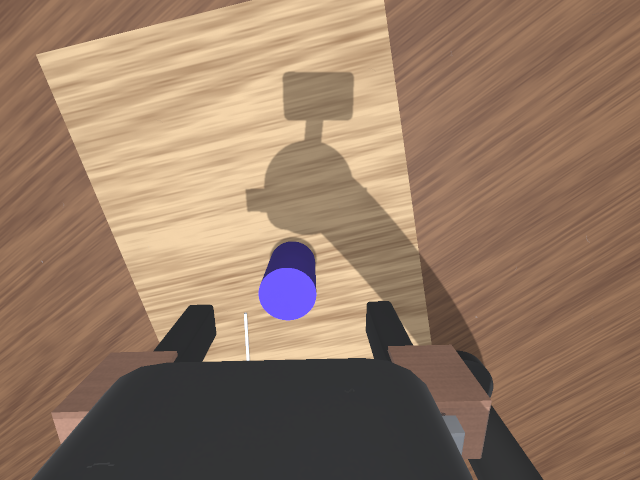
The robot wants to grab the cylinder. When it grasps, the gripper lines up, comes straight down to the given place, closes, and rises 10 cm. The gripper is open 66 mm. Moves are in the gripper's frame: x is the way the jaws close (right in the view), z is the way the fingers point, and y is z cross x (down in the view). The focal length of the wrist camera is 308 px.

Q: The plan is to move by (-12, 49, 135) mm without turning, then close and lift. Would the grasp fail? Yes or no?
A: No

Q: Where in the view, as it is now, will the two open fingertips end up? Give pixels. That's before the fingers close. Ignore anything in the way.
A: (252, 289) and (325, 288)

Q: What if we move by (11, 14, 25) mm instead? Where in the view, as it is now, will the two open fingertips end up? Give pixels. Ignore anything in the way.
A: (253, 318) and (378, 316)

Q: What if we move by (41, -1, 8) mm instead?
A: (308, 308) and (449, 305)

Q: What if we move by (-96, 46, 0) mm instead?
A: (21, 410) and (162, 406)

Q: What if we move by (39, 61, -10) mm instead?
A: (307, 445) and (447, 441)

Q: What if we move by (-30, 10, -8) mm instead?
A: (141, 353) and (298, 350)

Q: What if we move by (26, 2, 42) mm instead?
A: (284, 283) and (398, 281)

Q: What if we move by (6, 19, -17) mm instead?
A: (223, 384) and (386, 380)

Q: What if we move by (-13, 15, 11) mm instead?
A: (197, 335) and (333, 332)
